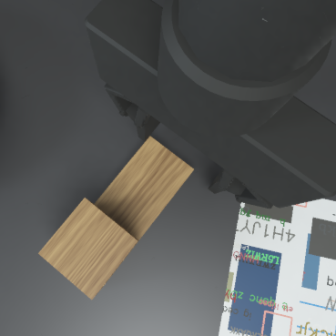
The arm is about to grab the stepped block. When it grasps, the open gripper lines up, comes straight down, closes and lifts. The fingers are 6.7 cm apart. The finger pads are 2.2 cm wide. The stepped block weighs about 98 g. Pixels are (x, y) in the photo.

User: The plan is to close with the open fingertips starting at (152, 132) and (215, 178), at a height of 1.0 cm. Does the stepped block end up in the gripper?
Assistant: No
